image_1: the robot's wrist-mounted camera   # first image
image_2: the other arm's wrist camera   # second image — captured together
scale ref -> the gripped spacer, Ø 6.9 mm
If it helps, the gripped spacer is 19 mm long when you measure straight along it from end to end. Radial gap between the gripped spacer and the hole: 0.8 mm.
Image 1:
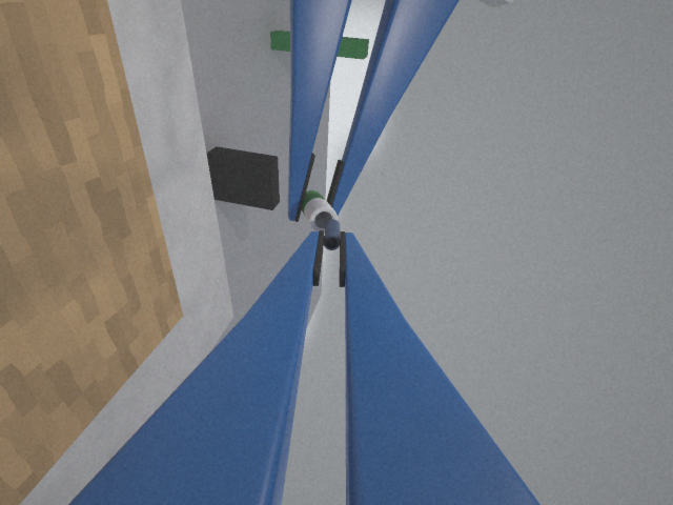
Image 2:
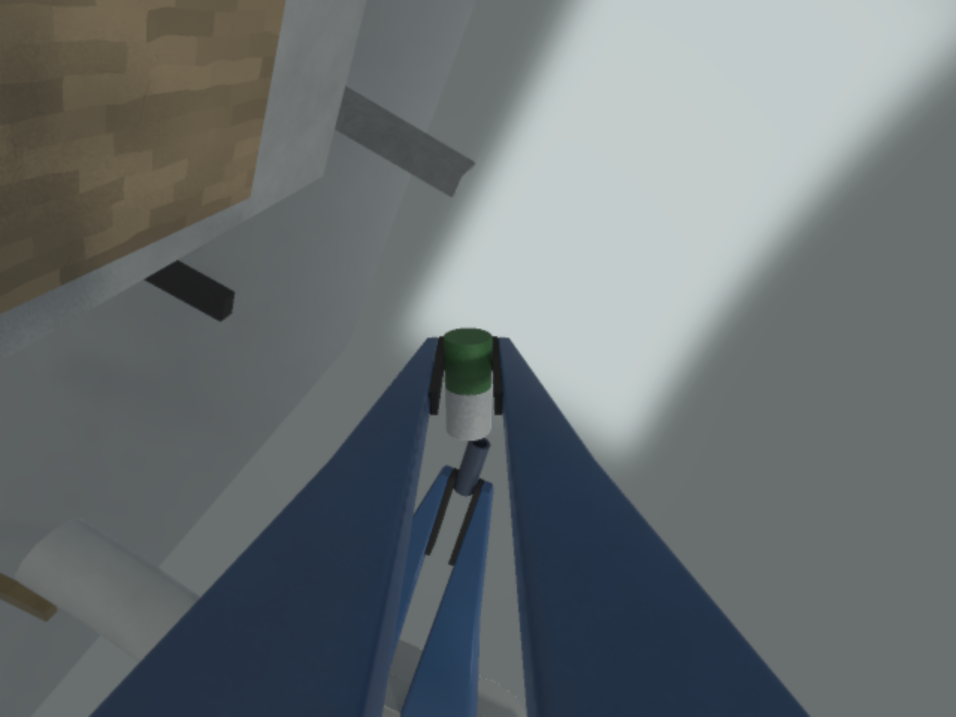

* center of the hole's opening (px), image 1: (324, 220)
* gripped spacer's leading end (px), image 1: (332, 226)
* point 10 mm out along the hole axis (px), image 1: (329, 228)
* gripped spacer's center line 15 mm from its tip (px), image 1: (331, 239)
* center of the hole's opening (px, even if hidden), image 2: (468, 429)
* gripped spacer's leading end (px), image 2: (479, 442)
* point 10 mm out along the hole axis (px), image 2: (468, 457)
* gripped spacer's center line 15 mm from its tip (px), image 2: (467, 479)
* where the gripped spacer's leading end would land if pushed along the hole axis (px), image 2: (479, 428)
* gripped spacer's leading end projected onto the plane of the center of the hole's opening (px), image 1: (330, 222)
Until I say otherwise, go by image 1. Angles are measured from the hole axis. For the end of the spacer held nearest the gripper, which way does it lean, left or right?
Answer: left
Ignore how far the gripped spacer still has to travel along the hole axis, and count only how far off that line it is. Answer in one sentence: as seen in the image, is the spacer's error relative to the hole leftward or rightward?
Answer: Its error is rightward.
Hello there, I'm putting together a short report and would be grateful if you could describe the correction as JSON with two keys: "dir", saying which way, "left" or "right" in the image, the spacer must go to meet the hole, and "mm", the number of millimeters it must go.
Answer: {"dir": "left", "mm": 3}
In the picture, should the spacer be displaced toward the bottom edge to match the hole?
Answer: No
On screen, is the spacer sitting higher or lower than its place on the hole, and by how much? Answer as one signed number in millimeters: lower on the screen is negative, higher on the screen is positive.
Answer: -1 mm
